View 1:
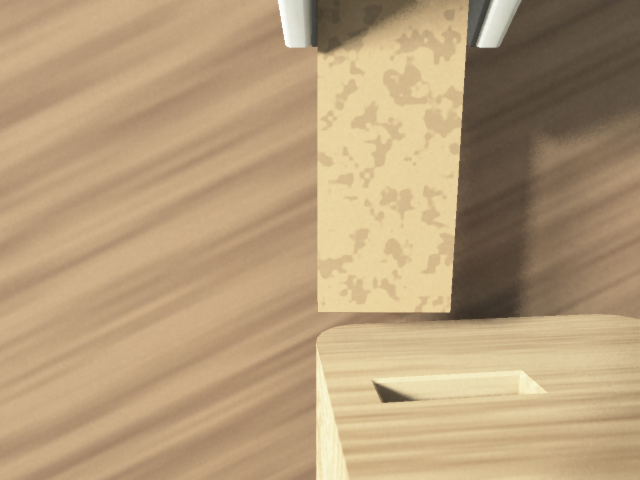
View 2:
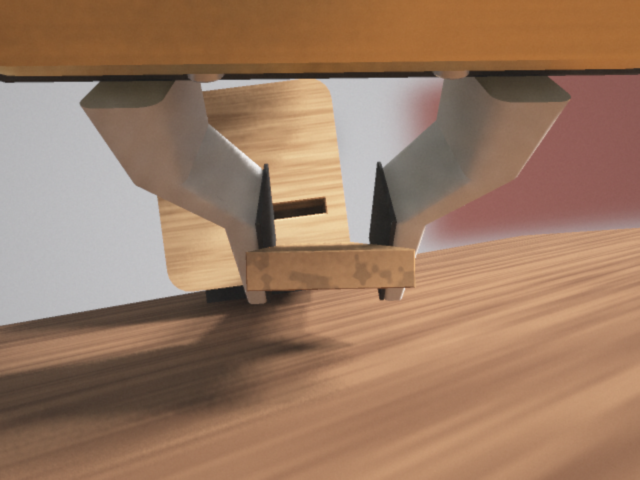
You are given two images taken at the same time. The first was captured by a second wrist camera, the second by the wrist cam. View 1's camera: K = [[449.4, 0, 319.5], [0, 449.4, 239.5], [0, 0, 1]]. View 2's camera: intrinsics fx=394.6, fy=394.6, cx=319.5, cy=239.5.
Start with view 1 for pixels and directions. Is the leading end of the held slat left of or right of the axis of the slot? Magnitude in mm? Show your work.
Tip at [381, 307], slot at [456, 385]
Gap along the axis ≈ 7.6 mm
Pushed straight in, it lands at [380, 342]
Its miss has a component of 76.9 px left
Scale that way ≈ 5.48 px/mm
Offset = 76.9 / 5.48 = 14.0 mm
Final answer: left, 14.0 mm
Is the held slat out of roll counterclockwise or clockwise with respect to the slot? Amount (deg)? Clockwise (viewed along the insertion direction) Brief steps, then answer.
Across its tip, its midline runs from [317, 307] to [445, 307]
Matched to the slot, that would run from [318, 310] to [443, 305]
So it's rolled about 6° clockwise
Final answer: clockwise, 6°
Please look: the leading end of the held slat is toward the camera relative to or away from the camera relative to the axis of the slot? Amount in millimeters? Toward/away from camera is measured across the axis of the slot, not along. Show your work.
Tip at [381, 307], slot at [456, 385]
Gap along the axis ≈ 7.6 mm
Pushed straight in, it lands at [380, 342]
Its miss has a component of 34.5 px away from the camera
Scale that way ≈ 2.41 px/mm
Offset = 34.5 / 2.41 = 14.3 mm
Final answer: away, 14.3 mm
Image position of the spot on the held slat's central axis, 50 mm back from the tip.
[389, 45]
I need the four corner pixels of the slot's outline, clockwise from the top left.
[374, 380], [520, 372], [542, 391], [384, 400]
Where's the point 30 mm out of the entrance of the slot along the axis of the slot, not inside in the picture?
[468, 208]
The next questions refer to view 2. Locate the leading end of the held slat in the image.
[320, 250]
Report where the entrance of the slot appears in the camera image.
[294, 209]
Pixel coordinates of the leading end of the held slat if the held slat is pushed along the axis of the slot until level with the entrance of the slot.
[319, 249]
